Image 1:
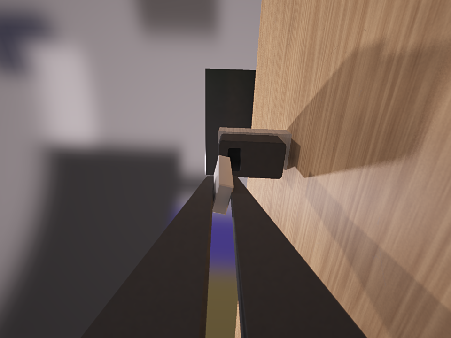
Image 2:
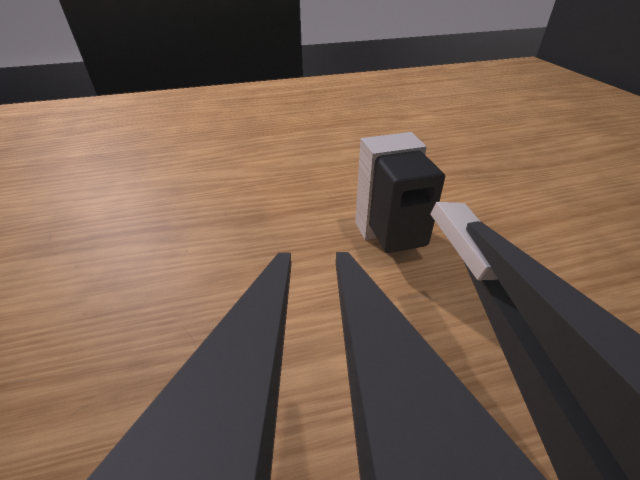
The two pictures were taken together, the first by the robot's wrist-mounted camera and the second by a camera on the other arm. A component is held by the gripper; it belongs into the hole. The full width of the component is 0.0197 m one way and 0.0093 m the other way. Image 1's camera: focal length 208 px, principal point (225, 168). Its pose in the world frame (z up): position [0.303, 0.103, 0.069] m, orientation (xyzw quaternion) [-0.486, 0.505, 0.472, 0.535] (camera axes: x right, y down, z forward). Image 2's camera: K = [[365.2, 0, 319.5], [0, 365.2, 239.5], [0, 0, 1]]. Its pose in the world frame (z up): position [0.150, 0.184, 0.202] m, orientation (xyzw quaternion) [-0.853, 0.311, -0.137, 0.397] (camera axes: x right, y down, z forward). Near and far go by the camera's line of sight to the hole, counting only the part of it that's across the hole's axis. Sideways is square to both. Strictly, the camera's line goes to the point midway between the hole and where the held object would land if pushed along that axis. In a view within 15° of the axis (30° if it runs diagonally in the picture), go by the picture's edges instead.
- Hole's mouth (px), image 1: (234, 159)
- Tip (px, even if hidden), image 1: (221, 167)
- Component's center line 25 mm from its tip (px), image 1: (221, 179)
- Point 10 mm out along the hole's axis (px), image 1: (234, 163)
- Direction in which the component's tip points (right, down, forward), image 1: [-0.02, -0.37, 0.93]
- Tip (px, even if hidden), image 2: (447, 208)
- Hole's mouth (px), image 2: (417, 197)
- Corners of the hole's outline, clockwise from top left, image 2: (402, 191), (435, 186), (431, 202), (399, 208)
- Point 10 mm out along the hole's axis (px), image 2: (424, 205)
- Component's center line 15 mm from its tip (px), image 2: (459, 224)
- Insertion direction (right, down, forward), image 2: [-0.25, -0.63, 0.74]
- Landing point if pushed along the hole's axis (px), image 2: (424, 182)
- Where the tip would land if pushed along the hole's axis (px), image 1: (223, 156)
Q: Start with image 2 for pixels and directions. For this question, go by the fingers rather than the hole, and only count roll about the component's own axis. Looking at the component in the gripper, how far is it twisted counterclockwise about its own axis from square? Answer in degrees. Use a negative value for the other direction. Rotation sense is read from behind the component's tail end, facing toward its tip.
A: -14
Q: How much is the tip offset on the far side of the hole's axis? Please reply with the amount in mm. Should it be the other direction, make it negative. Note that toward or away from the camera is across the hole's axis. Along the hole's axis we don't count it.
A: -6.2
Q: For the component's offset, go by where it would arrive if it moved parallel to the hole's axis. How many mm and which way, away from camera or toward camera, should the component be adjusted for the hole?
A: 6.2 mm away from the camera.
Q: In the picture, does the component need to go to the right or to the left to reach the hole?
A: It needs to go to the left.
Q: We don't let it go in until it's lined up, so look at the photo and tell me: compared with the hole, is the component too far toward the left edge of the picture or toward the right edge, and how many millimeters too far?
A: Toward the right edge, 9.2 mm
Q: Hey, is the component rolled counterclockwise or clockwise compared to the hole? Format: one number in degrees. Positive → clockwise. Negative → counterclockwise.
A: 12
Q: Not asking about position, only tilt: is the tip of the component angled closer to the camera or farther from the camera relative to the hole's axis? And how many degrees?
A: 2 degrees closer
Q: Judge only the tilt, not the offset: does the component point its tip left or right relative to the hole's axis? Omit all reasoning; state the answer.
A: Right
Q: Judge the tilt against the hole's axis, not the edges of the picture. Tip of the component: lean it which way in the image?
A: Left
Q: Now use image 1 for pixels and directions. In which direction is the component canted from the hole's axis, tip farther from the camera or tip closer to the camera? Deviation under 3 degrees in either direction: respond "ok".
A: ok
